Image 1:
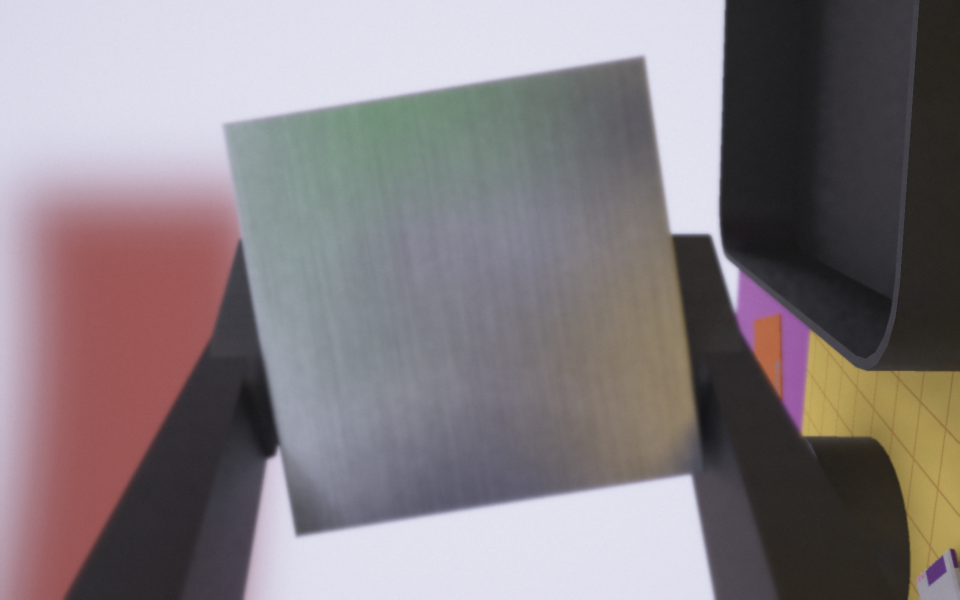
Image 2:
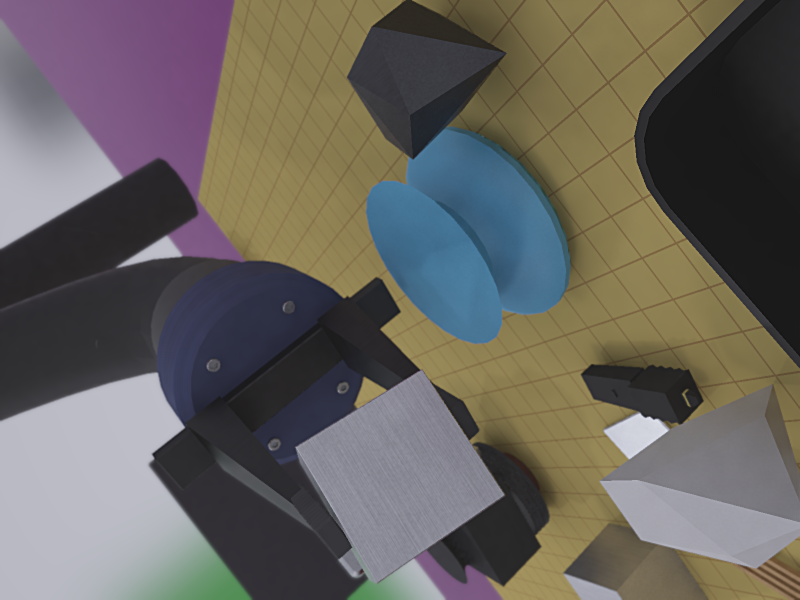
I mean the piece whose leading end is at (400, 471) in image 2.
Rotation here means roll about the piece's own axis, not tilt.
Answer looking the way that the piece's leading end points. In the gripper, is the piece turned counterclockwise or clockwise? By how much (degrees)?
8.7° counterclockwise
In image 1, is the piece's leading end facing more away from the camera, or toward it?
away
